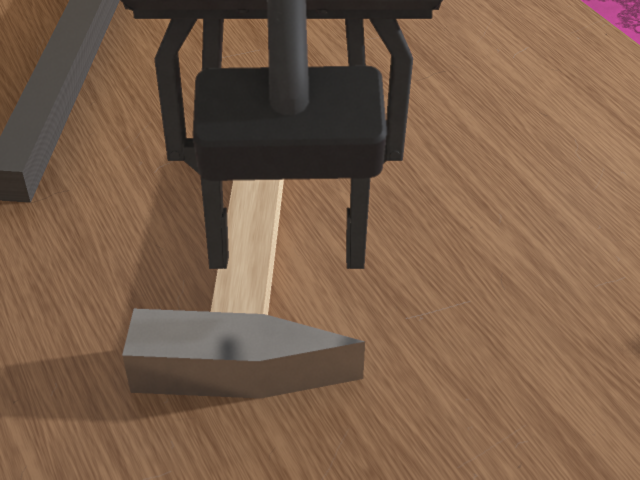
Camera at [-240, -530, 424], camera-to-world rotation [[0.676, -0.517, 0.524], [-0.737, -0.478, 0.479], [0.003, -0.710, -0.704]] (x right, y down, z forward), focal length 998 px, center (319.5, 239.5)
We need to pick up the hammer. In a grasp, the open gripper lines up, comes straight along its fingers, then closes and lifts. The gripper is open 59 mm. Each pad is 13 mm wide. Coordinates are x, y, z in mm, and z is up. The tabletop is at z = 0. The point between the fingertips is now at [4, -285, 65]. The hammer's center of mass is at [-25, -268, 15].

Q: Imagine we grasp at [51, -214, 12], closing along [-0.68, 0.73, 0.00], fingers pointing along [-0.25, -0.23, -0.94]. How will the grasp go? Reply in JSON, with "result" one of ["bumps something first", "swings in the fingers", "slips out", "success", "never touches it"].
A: {"result": "swings in the fingers"}
